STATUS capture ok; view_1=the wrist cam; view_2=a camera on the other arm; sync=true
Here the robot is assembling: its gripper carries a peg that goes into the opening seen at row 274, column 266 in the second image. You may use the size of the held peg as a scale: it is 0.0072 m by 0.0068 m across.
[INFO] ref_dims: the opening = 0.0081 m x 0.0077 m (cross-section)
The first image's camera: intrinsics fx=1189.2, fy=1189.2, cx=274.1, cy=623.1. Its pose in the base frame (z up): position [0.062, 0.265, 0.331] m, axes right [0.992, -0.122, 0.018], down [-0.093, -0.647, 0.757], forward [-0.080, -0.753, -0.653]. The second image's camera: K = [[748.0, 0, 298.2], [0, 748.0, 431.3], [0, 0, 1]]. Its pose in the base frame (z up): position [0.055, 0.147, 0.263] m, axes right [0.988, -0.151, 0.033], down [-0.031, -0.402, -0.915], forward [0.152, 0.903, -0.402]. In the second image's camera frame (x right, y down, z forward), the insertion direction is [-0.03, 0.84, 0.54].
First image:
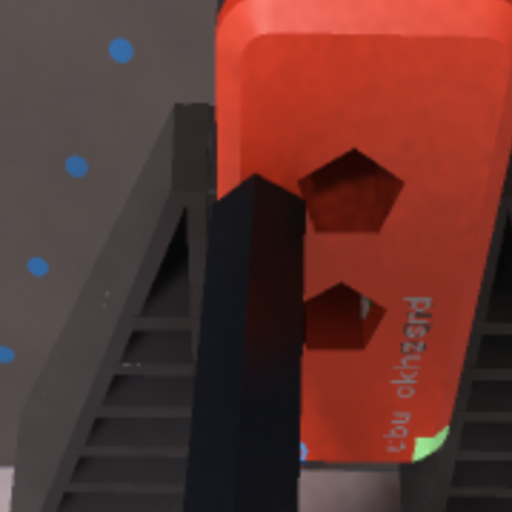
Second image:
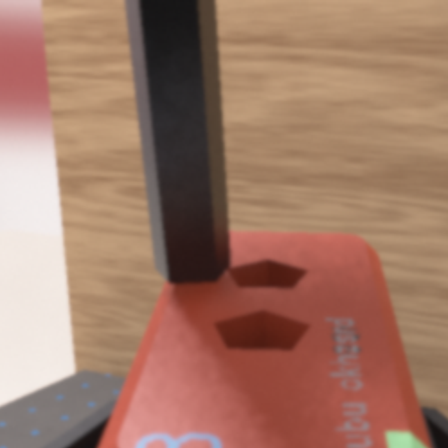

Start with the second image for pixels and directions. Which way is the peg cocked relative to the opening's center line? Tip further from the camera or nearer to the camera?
Nearer
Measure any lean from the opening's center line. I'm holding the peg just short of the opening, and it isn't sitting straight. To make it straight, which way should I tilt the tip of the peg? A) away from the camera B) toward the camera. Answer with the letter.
A
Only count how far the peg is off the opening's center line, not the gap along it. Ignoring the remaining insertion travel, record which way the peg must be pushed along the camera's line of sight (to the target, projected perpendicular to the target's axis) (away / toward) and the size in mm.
Away, 0.8 mm
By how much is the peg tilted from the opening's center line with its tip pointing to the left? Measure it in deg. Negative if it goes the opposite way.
-2
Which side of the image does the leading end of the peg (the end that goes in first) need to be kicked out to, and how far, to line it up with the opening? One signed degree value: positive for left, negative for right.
2°
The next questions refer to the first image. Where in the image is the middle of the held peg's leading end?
(259, 213)
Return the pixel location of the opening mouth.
(349, 196)
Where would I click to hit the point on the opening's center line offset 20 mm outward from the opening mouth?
(361, 394)
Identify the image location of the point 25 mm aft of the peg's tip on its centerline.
(245, 464)
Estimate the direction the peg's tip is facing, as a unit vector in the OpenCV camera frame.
[0.03, -0.83, 0.55]
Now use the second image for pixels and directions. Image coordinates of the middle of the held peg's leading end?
(193, 272)
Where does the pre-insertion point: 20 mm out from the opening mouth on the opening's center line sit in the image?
(267, 36)
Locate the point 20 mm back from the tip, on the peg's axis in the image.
(172, 28)
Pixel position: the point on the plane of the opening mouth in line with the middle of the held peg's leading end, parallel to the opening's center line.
(193, 277)
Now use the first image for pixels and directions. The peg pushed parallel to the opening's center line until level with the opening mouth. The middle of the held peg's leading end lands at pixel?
(259, 209)
